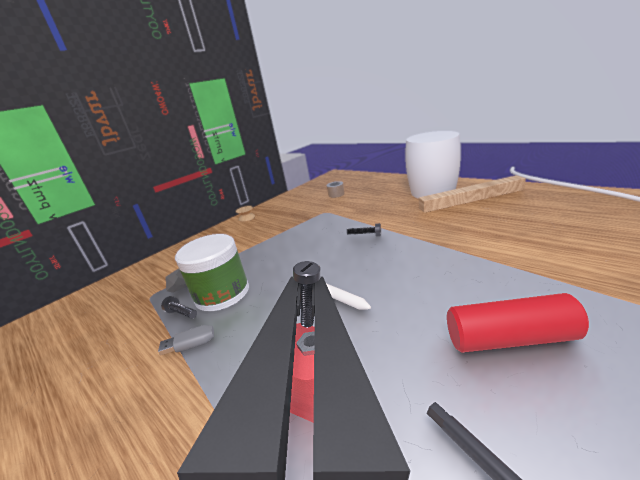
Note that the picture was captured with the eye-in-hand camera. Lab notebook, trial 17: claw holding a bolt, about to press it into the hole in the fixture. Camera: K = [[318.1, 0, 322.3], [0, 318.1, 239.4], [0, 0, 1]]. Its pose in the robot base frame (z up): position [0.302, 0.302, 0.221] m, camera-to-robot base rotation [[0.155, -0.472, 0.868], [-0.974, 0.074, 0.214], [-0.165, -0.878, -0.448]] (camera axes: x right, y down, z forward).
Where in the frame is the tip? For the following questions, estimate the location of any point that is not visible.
(307, 323)
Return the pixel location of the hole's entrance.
(310, 341)
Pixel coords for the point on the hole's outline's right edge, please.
(318, 338)
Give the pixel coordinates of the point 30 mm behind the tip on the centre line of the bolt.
(306, 281)
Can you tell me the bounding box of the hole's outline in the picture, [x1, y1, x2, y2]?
[303, 335, 318, 346]
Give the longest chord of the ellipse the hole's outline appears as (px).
15 px
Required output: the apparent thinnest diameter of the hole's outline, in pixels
11 px
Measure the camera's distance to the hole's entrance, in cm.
19.3 cm
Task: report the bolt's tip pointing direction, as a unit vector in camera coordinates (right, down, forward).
[-0.02, 0.89, 0.45]
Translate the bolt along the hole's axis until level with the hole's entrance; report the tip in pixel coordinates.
(308, 328)
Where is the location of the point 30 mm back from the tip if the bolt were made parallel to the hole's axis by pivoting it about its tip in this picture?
(297, 282)
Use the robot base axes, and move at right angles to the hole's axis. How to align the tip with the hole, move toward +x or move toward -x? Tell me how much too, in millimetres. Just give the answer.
-x, 10.2 mm
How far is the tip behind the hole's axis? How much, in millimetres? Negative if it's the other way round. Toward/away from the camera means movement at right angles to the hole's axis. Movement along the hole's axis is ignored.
10.7
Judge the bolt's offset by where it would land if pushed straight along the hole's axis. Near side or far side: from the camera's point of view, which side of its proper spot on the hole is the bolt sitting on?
Far side
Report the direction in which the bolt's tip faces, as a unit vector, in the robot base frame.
[-0.04, 0.18, -0.98]
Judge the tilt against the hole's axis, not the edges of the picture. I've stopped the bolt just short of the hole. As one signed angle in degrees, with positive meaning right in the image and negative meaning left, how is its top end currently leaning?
10°
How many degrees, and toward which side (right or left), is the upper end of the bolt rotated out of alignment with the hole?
10° to the right
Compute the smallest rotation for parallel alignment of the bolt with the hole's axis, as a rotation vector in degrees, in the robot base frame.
[-10, -2, 0]
